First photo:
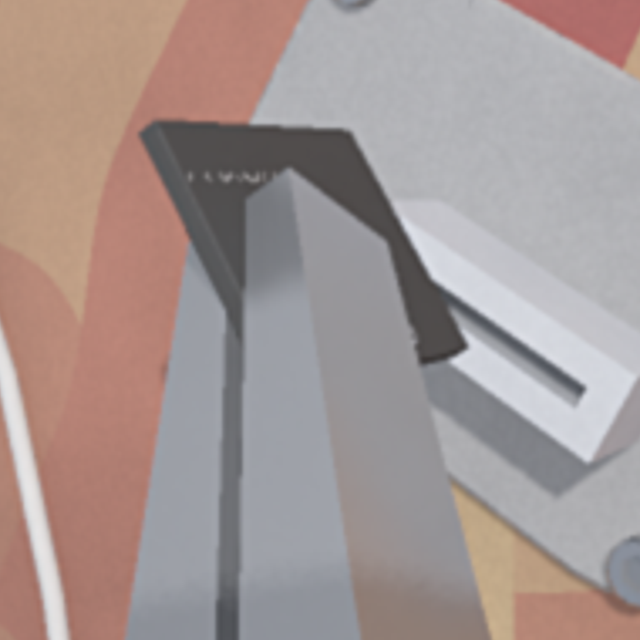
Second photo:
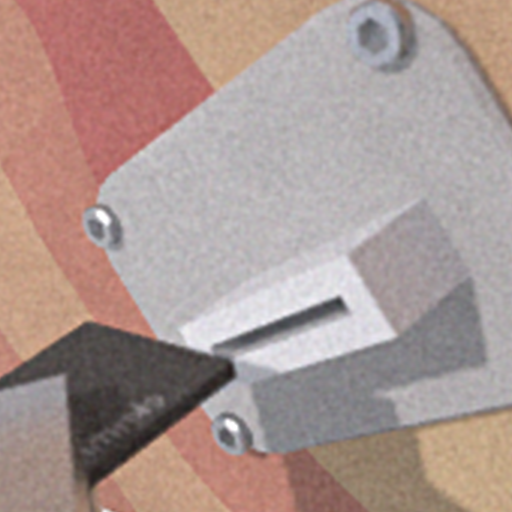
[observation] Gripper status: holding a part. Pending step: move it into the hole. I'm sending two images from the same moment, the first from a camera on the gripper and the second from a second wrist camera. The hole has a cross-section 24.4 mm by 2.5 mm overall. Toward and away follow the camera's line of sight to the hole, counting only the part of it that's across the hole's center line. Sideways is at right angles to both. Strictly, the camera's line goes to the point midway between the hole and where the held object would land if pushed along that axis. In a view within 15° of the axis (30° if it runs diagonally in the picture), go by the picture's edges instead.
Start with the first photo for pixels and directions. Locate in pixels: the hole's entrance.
(479, 326)

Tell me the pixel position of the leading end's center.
(401, 240)

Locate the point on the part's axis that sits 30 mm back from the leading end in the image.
(223, 254)

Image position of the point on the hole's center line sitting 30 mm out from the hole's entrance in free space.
(325, 356)

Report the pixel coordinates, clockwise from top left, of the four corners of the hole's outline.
(391, 249), (587, 387), (575, 409), (380, 270)

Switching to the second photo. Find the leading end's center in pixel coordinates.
(158, 345)

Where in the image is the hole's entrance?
(274, 332)

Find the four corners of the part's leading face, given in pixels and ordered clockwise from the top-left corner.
(88, 319), (234, 359), (238, 376), (93, 333)

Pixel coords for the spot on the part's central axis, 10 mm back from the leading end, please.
(95, 389)

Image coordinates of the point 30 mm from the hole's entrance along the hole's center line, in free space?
(82, 477)

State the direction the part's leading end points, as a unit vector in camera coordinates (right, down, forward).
[0.74, -0.47, 0.48]

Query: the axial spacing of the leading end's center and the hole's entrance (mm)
9.2 mm

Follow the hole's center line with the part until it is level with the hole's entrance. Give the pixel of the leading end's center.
(210, 308)

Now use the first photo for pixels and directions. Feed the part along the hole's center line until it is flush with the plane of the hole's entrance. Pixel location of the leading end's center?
(444, 237)

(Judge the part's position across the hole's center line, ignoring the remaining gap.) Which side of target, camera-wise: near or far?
Far.

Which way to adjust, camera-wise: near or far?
Near.

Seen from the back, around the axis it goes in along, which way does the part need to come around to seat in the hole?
Counterclockwise

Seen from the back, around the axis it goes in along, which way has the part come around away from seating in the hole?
Clockwise

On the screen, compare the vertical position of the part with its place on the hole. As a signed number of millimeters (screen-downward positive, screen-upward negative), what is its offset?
-9.1 mm

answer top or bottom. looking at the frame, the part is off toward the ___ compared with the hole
top

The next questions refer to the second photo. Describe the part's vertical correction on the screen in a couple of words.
Move it down

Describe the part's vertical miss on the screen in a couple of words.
Too far up
